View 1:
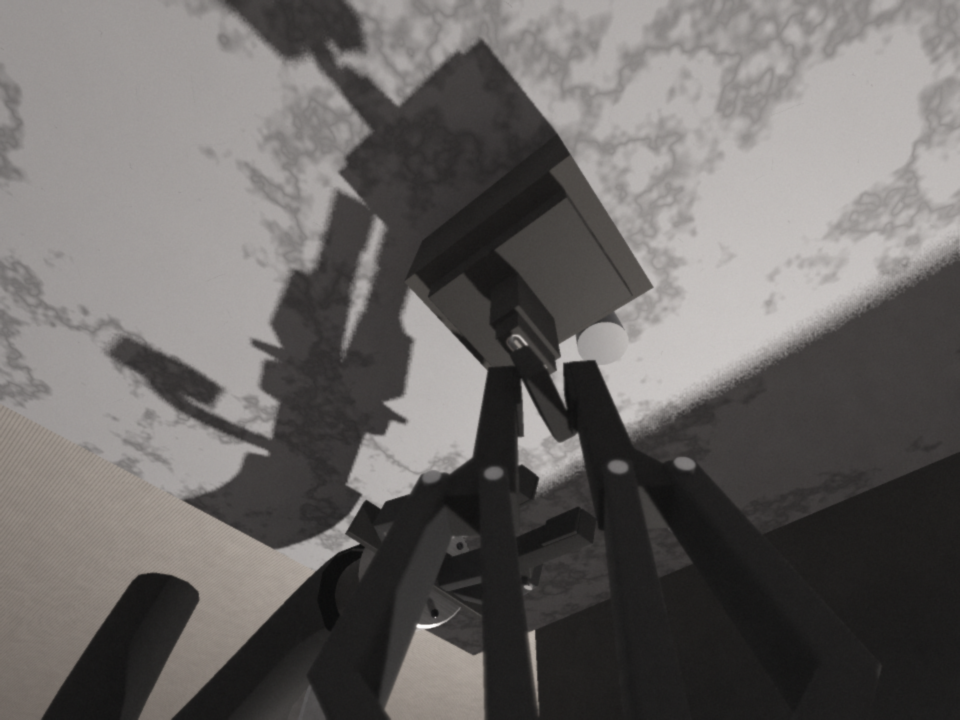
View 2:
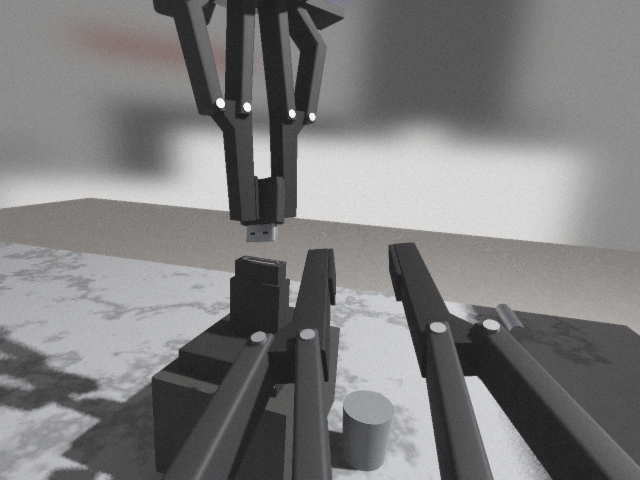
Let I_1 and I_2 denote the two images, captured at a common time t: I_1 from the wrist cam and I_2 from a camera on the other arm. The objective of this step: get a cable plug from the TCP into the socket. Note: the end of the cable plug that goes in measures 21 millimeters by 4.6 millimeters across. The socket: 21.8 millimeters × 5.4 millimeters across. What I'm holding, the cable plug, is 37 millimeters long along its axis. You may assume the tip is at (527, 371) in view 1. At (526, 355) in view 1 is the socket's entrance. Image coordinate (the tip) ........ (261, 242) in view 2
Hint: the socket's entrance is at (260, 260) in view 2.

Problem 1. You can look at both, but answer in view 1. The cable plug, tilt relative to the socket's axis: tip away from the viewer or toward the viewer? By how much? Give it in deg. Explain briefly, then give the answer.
Tip at (527, 371)
30 mm back along its center line: (547, 399)
If it were straight, that would be at (531, 423)
The difference has a component of 19.7 px toward the viewer
At about 2.31 px/mm, that's 19.7 / 2.31 = 8.5 mm
Its back end leans asin(8.5 / 30) = 16° that way, so its tip points away from the viewer
So: away, 16°

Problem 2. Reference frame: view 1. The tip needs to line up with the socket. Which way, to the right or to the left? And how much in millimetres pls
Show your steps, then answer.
Tip at (527, 371), socket at (526, 355)
Gap along the axis ≈ 11.2 mm
Pushed straight in, it lands at (526, 355)
Its miss has a component of 0.0 px to the right
Scale that way ≈ 2.45 px/mm
Offset = 0.0 / 2.45 = 0.0 mm
So: 0.0 mm

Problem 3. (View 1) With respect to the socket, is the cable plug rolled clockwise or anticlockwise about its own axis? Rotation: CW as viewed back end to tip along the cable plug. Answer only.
clockwise

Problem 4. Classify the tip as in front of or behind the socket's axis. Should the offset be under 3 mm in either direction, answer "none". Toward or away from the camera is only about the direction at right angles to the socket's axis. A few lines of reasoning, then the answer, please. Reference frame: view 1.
View 1: tip at (527, 371), socket at (526, 355)
View 2: tip at (261, 242), socket at (260, 260)
Let g be the gap along the axis, d the offset away from view 1's camera, and s the offset to the right in view 1
s ≈ 0.0 mm
In view 1 it looks 6.3 mm out along the axis: 0.55 g + 0.83 d = 6.3
In view 2 it looks 10.8 mm out along the axis: 0.96 g - 0.24 d + 0.15 s = 10.8
Solving: g = 11.3 mm, d = 0.1 mm
So: none

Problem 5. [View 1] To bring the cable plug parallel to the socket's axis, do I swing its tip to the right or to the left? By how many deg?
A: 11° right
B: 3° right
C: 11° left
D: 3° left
A

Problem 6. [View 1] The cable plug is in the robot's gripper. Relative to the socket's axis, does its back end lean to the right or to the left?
right

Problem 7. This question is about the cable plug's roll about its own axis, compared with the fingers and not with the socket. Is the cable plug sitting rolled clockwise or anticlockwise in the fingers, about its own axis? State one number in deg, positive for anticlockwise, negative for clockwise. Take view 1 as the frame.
21
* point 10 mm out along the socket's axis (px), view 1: (527, 369)
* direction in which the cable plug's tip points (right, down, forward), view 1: [-0.13, -0.27, 0.95]
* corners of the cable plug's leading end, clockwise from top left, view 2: (244, 242), (273, 240), (278, 241), (249, 243)
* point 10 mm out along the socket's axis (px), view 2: (261, 244)
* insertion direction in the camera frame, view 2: [-0.06, 0.97, 0.23]
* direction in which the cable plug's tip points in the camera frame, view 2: [-0.02, 0.99, -0.12]
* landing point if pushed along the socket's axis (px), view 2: (260, 260)

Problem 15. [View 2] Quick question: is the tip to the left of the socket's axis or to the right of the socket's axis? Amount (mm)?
0.0 mm
